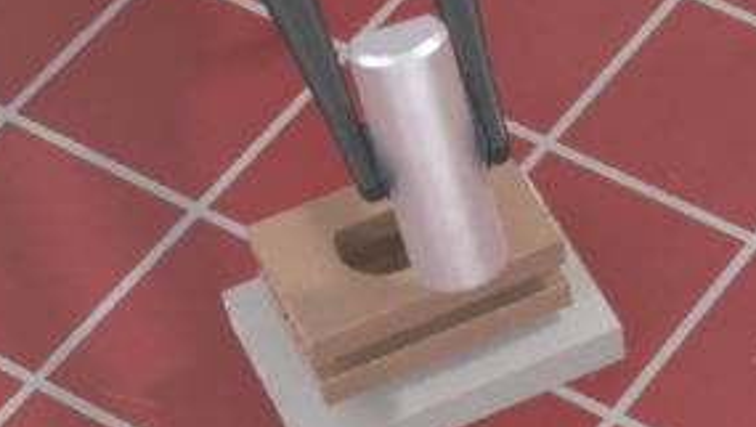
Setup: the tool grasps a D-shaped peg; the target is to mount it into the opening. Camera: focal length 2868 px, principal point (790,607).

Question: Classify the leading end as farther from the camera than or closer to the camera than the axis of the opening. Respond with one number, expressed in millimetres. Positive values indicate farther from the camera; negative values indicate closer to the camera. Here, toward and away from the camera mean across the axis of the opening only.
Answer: -19

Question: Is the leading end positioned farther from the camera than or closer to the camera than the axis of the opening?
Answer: closer

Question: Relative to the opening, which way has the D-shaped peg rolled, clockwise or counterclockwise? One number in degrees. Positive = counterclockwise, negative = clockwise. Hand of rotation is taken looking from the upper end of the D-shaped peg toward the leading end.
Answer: -9

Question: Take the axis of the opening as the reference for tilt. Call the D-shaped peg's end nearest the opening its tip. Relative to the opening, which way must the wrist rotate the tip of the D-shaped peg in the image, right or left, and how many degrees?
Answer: Left, 4 degrees

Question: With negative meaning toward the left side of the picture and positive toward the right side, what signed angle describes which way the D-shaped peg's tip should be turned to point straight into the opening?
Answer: -4°

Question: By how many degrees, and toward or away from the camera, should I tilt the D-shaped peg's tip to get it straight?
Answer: 19 degrees, away from the camera.

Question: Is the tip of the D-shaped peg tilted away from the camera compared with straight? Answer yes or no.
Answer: no

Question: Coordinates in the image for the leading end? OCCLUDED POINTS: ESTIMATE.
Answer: (463,268)

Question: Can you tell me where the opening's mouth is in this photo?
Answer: (383,236)

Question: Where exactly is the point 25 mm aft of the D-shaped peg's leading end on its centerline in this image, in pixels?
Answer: (431,161)

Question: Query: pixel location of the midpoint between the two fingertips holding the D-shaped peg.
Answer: (437,175)

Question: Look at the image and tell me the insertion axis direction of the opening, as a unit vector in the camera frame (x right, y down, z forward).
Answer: [0.03, 0.54, 0.84]

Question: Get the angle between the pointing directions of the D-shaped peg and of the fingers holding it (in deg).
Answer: 61

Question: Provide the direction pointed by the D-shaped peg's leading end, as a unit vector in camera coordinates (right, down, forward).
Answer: [0.17, 0.77, 0.62]

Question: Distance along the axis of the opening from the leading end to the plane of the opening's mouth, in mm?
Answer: 8 mm

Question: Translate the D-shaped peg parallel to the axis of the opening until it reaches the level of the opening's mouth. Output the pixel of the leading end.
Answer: (467,293)
